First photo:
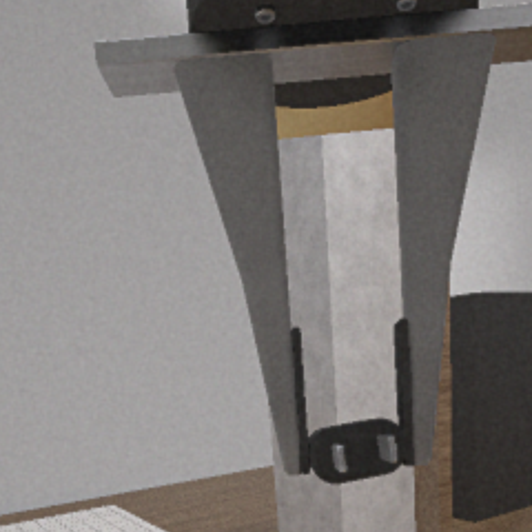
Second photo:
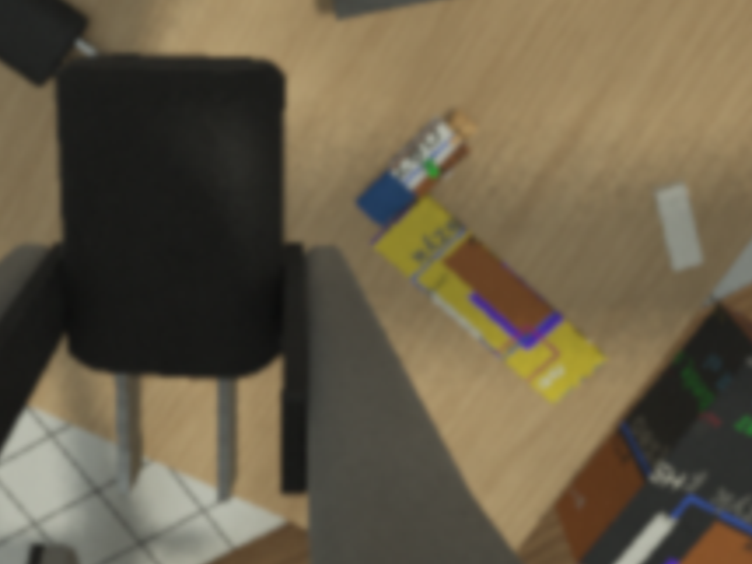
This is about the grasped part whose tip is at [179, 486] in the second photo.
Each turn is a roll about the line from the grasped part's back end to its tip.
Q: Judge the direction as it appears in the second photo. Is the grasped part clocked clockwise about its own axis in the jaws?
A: Yes
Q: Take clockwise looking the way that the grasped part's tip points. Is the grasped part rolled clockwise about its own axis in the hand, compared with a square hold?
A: Yes
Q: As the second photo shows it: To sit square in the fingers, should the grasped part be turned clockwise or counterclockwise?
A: Counterclockwise
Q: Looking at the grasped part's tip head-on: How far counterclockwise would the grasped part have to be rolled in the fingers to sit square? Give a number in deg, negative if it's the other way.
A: -7
